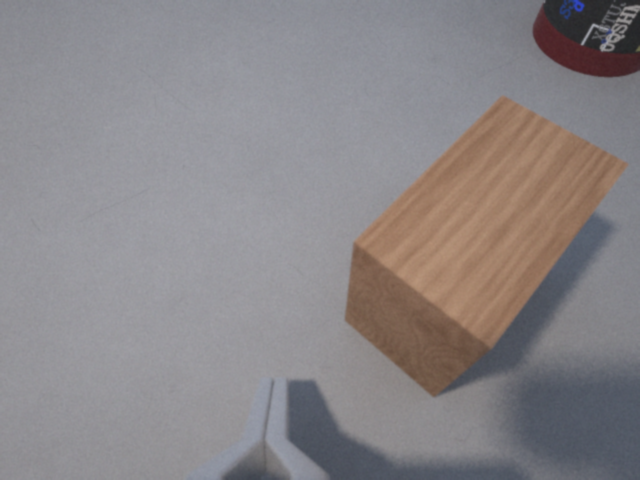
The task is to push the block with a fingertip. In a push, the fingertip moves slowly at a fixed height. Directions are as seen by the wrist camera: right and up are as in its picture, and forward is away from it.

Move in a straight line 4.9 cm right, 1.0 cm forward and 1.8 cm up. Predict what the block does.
It slides, and turns counterclockwise by about 10° (seen from above).

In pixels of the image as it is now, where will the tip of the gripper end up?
[417, 333]

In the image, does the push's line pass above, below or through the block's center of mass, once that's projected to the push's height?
Below it

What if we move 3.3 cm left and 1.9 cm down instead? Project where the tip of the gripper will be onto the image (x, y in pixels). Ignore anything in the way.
[174, 453]

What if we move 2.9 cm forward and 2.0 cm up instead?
[282, 317]

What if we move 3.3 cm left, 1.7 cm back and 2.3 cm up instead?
[154, 335]
